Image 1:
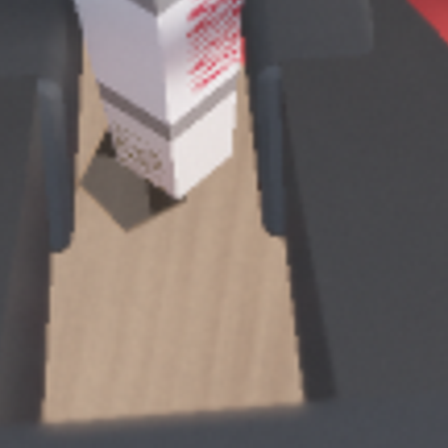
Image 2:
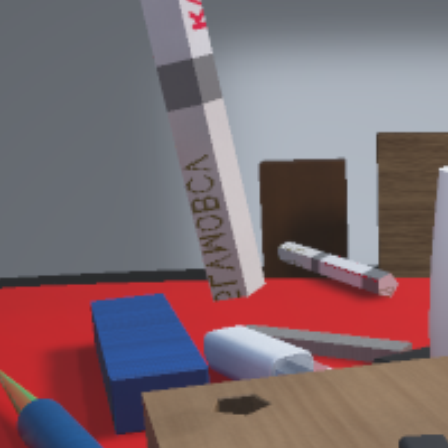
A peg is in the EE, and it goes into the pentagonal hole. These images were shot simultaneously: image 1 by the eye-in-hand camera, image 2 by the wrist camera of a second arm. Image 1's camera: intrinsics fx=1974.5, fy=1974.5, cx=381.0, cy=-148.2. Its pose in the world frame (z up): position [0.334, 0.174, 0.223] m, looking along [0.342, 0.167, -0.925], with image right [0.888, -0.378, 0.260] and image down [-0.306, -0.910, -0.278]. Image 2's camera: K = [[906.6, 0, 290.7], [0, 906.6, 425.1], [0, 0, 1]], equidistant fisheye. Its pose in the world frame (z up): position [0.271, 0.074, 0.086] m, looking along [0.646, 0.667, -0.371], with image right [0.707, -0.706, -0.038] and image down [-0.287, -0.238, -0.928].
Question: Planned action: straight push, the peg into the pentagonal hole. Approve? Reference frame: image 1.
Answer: No. Swing the peg's rear end 10.2° to the right, pivoting on its tip. Turn it 11.4° clockwise, as seen from its rear end. Shift the peg 0.6 mm to the left. Then push it straight in.
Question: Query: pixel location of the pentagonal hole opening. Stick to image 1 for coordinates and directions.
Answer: (134, 174)
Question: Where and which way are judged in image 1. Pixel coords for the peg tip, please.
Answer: (174, 140)
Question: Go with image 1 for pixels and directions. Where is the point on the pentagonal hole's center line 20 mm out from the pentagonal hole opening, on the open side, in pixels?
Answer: (167, 145)
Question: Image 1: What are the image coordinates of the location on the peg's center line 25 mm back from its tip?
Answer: (169, 90)
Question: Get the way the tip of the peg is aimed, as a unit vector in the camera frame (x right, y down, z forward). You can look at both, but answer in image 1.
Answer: [-0.08, 0.29, 0.95]
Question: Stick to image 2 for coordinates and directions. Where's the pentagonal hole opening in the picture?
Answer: (239, 404)
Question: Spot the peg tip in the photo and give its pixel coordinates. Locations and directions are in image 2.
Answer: (236, 291)
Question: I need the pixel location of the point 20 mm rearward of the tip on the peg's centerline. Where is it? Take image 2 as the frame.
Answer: (208, 177)
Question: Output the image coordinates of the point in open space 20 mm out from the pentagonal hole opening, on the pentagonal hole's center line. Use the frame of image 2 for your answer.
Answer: (233, 293)
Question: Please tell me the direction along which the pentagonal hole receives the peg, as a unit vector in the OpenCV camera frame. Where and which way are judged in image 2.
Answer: [0.04, 0.93, 0.37]
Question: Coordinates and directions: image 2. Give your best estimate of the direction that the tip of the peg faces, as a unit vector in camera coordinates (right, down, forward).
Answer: [0.20, 0.88, 0.42]
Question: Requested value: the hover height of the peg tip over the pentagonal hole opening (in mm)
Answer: 20.2
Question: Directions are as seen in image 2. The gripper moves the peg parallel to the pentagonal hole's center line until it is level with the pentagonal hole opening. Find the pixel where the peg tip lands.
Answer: (242, 402)
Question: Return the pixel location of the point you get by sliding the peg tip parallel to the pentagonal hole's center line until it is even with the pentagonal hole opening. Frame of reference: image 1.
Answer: (140, 170)
